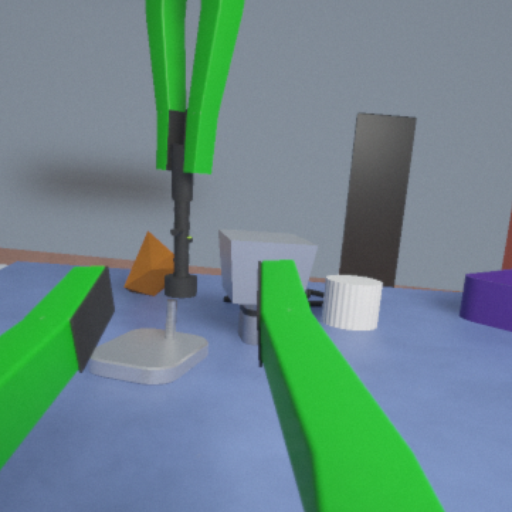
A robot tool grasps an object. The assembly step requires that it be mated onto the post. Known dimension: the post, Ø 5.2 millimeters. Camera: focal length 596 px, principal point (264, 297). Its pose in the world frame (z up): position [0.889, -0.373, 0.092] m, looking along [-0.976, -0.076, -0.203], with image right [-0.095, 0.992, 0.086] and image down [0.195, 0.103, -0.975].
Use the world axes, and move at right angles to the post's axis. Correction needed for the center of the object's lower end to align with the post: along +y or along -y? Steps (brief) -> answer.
Move right ≈ -4.0 mm, along [-0.23, 0.97, 0.00]
Move farther from the camera ≈ -0.9 mm, along [-0.97, -0.23, 0.00]
y: -4.0 × 0.97 + -0.9 × -0.23 = -3.7 mm
Answer: -y

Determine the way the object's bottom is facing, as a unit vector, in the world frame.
[0.00, 0.04, -1.00]

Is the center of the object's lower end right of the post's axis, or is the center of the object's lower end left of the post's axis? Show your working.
Bottom at (180, 295), post at (172, 300)
Gap along the axis ≈ 2.7 mm
Pushed straight on, it lands at (180, 300)
Its miss has a component of 8.2 px right
Scale that way ≈ 2.05 px/mm
Offset = 8.2 / 2.05 = 4.0 mm
Answer: right

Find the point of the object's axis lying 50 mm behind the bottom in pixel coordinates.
(182, 192)

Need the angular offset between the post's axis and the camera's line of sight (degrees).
77°

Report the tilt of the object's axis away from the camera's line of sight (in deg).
78°

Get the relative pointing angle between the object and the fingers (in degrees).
2°

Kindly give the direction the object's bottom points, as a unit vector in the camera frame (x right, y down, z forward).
[-0.04, 0.98, 0.20]

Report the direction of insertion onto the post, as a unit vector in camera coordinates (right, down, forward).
[-0.09, 0.98, 0.20]

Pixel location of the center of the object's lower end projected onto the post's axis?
(172, 295)

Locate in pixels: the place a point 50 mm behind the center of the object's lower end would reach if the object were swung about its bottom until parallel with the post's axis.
(186, 192)
